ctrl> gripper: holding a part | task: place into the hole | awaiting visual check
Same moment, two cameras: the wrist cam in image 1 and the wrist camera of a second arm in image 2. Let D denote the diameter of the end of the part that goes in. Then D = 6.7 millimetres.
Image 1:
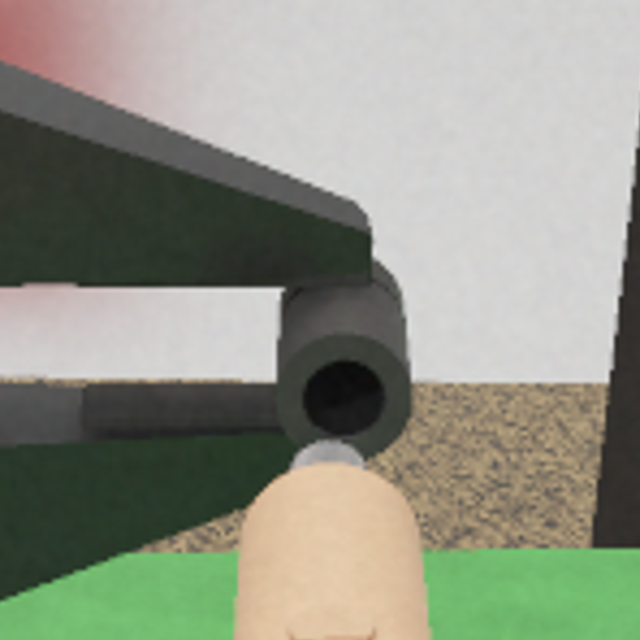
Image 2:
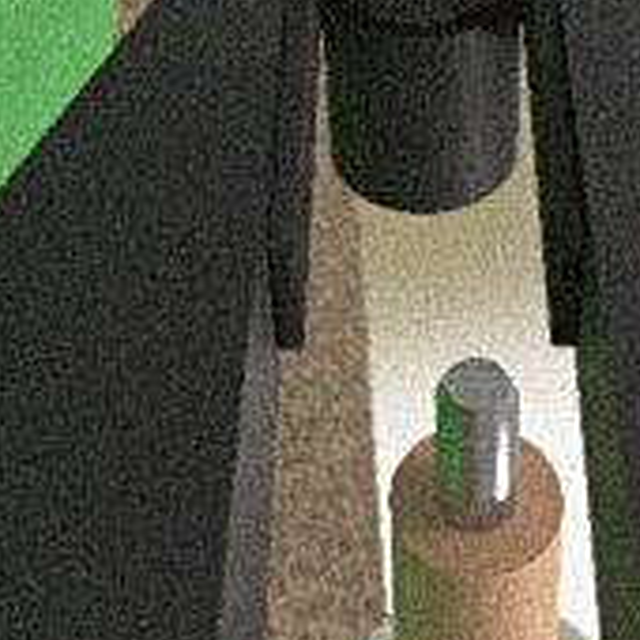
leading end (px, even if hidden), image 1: [328, 468]
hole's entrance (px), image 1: [344, 400]
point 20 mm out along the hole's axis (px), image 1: [347, 494]
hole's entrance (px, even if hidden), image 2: [423, 145]
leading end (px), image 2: [477, 382]
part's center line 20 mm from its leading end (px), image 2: [475, 541]
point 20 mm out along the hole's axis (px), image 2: [426, 338]
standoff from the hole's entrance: 23 mm
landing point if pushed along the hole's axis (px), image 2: [479, 162]
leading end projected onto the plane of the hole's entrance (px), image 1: [327, 361]

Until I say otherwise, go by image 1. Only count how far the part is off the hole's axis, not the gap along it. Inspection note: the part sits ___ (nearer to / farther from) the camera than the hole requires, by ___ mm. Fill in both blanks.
Nearer to, 4 mm

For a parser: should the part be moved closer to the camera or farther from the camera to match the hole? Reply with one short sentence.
It should be moved farther from the camera.

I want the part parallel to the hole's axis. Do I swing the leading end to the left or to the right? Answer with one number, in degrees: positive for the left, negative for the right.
0
